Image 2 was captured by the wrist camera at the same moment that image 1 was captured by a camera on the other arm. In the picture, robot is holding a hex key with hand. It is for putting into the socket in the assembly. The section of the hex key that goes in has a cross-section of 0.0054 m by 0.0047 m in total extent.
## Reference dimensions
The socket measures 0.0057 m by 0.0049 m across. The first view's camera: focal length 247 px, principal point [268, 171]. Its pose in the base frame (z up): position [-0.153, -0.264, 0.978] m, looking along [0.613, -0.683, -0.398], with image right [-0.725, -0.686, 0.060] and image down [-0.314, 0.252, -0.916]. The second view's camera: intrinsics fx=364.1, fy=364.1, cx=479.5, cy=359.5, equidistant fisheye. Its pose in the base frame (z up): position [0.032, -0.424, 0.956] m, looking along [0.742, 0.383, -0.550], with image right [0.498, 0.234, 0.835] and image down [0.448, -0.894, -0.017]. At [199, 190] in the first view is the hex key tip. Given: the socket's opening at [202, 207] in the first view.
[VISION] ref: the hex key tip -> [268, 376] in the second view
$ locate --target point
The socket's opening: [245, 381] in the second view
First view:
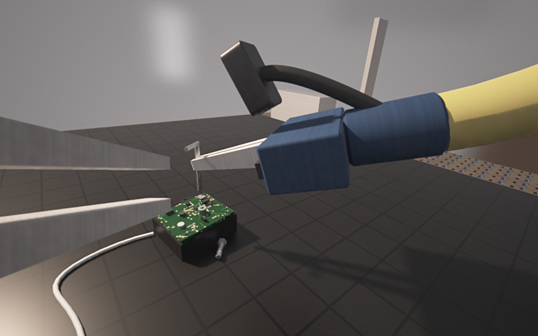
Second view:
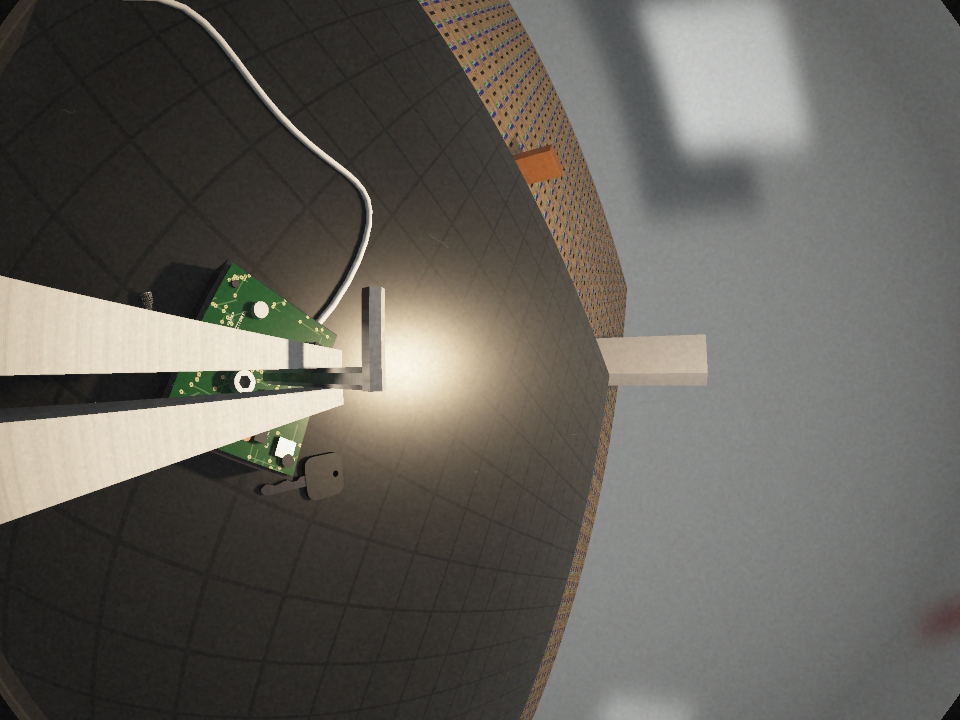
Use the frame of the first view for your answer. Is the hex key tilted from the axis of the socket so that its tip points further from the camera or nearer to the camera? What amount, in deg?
nearer, 2.3°
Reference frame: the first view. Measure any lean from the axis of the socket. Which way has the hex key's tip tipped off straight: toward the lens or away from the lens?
Toward the lens, by 2.3°.
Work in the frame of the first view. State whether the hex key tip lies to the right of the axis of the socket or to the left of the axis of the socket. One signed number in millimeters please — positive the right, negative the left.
+0.6
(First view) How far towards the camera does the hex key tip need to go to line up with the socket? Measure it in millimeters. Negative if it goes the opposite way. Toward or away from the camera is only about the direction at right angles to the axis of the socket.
-1.2
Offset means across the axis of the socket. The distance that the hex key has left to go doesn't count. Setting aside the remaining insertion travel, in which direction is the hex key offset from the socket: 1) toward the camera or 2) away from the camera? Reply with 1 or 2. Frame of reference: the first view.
1
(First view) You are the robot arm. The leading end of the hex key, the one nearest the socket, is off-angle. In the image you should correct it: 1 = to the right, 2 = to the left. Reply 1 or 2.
1
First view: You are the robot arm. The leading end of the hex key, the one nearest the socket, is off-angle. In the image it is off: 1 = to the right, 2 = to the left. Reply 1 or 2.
2
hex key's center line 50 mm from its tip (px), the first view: [197, 150]
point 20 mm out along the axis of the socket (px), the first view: [199, 194]
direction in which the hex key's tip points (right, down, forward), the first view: [-0.05, 0.91, 0.40]
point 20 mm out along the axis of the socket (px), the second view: [264, 379]
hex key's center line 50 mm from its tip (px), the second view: [352, 378]
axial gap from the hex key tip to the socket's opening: 26.2 mm
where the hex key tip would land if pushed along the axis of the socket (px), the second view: [242, 380]
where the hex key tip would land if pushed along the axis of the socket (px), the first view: [202, 208]
